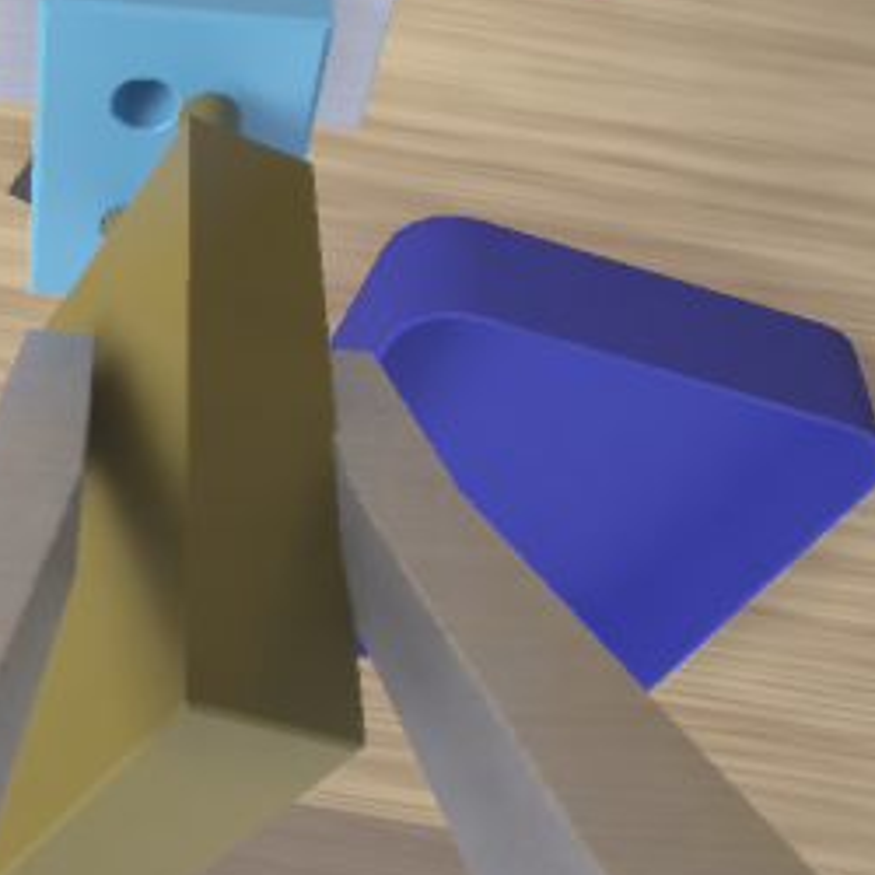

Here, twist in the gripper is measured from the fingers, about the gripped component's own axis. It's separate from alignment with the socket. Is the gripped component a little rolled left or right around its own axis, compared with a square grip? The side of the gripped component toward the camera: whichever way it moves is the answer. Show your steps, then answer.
Across its tip, its midline runs from [143, 159] to [196, 179]
Square in the fingers, that would run from [140, 167] to [199, 171]
So it's rolled about 22° right
Answer: right
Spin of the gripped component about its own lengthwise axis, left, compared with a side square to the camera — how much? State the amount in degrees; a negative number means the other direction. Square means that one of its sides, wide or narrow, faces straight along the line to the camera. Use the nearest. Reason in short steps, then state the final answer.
Across its tip, its midline runs from [143, 159] to [196, 179]
Square to the camera, that would run from [140, 169] to [199, 170]
So it's rolled about 26° right
Answer: -26
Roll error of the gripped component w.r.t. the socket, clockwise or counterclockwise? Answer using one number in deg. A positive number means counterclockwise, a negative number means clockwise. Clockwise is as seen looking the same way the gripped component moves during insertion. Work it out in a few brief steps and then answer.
Across its tip, its midline runs from [143, 159] to [196, 179]
Matched to the socket, that would run from [140, 167] to [199, 171]
So it's rolled about 22° clockwise
Answer: -22
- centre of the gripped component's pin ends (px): [170, 169]
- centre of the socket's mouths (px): [138, 169]
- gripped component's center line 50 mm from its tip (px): [161, 553]
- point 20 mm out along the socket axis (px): [132, 297]
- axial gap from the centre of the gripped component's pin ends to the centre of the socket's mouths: 1.2 mm
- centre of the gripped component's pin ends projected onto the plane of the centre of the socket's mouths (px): [170, 162]
